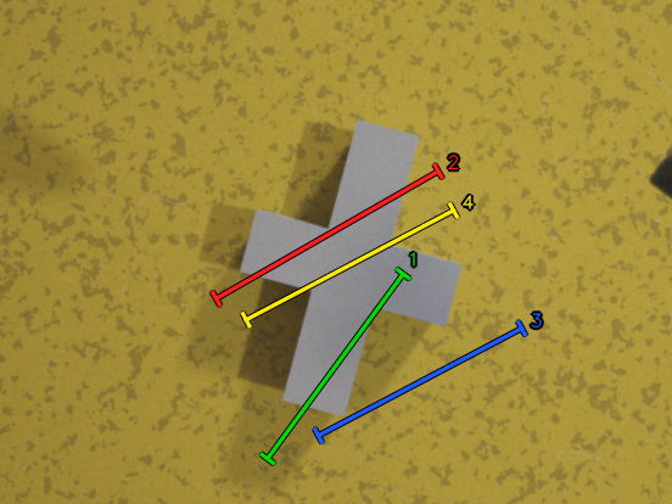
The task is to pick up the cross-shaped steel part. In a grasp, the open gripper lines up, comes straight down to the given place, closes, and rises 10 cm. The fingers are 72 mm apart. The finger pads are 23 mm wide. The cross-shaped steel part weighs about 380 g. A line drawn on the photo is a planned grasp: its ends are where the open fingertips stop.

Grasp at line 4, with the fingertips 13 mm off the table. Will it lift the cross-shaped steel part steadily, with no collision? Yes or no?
Yes
